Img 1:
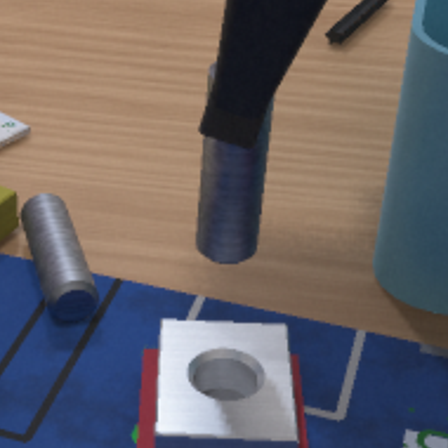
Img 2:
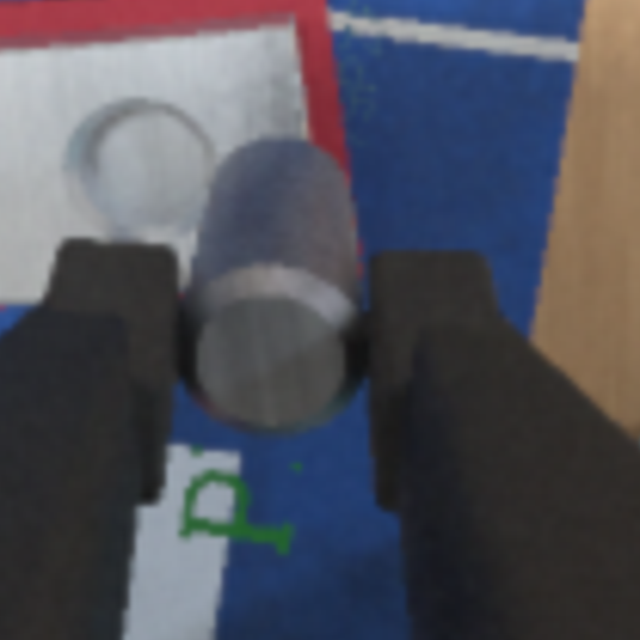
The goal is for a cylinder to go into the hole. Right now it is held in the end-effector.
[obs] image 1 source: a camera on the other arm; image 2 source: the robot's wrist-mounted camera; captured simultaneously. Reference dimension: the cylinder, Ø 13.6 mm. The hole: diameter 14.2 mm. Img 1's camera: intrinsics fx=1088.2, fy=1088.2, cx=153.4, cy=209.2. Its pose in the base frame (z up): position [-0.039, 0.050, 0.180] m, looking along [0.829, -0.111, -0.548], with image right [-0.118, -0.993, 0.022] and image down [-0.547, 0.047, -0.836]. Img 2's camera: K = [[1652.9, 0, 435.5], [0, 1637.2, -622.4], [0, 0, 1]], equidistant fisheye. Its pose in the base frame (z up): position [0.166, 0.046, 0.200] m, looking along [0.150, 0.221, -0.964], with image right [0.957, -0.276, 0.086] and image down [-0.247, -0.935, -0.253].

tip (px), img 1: (225, 250)
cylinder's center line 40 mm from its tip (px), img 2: (271, 334)

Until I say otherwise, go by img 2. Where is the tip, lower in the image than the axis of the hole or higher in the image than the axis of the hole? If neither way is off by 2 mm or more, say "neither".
higher
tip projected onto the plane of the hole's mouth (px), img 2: (281, 150)
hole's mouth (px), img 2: (141, 173)

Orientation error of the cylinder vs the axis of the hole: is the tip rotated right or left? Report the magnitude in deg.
right, 1°
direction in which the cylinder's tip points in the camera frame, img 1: [-0.04, 0.83, 0.56]
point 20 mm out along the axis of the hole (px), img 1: (231, 302)
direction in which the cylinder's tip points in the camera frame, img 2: [-0.08, 0.23, 0.97]
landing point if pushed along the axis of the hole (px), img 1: (220, 329)
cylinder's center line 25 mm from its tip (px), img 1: (235, 153)
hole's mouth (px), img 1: (226, 373)
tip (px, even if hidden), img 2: (280, 198)

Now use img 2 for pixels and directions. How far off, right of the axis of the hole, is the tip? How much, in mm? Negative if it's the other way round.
15

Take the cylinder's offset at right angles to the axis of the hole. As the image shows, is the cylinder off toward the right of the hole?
Yes
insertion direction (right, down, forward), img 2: [-0.09, 0.25, 0.96]
